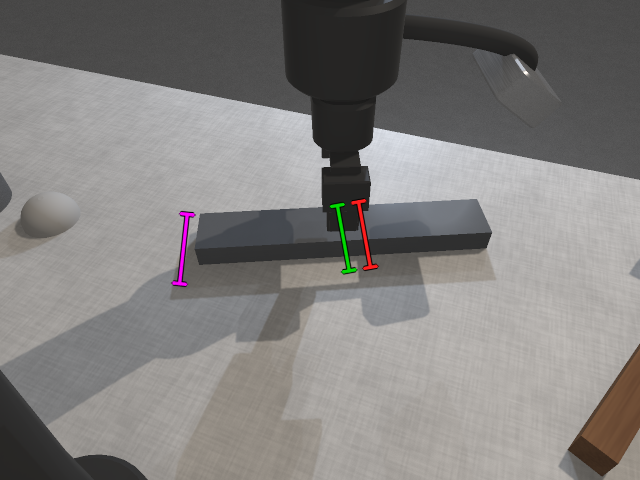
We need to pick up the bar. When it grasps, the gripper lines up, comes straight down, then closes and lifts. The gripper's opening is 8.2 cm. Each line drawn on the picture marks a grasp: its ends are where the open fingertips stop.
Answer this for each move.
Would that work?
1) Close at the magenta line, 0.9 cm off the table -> No.
